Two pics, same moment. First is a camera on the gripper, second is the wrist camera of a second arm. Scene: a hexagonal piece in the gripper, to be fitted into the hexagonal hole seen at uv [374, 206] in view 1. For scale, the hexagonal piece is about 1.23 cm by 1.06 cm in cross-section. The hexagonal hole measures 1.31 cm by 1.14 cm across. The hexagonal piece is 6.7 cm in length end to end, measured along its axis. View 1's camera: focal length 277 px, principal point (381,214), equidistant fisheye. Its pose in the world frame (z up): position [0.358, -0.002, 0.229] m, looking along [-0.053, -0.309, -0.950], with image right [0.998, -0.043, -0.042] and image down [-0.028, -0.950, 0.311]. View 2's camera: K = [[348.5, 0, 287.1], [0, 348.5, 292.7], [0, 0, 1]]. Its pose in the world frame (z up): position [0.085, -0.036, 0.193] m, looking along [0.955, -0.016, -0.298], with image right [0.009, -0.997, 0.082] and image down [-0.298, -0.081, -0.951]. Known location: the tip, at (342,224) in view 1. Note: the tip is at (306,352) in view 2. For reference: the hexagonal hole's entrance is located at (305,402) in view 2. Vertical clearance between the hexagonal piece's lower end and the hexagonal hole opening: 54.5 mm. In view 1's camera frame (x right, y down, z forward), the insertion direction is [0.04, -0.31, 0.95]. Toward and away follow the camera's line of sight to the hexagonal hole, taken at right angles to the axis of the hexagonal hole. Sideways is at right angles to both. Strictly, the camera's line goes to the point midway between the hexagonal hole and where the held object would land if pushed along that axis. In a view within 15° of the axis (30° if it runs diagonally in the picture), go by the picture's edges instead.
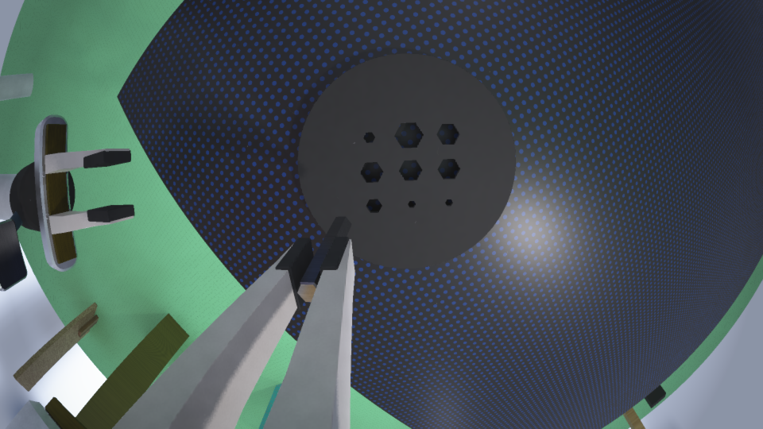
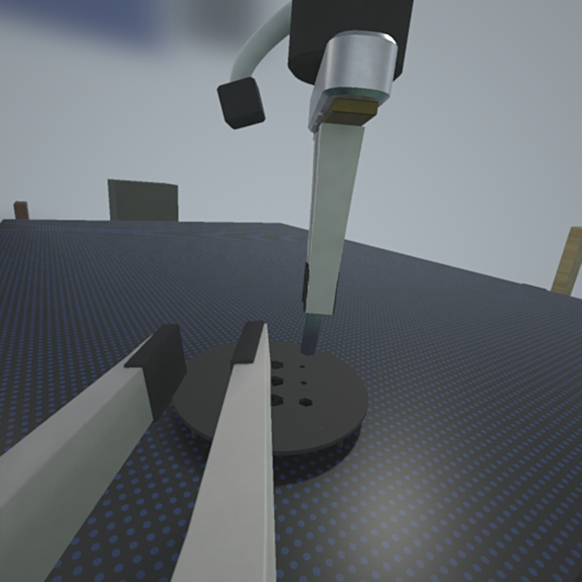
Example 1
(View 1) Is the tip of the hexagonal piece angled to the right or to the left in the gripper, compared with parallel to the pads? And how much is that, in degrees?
right, 2°

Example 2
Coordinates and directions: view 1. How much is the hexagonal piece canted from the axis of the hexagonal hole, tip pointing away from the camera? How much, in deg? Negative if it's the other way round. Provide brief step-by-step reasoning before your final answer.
If it were straight, the hexagonal piece would be seen about 23° from end-on
It's seen about 28° from end-on
Its rear end leans 28 - 23 = 5° further from the camera, so its tip points nearer to the camera
Final answer: -5
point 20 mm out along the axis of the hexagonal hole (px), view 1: (372,213)
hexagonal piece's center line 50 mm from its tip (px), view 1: (320,270)
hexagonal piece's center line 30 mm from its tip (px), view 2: (314,316)
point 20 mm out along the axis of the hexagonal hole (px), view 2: (308,381)
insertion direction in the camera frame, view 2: [-0.08, 0.95, 0.30]
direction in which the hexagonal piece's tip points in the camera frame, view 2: [-0.16, 0.93, 0.33]
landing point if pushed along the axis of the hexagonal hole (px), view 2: (300,413)
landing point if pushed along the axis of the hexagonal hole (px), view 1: (354,200)
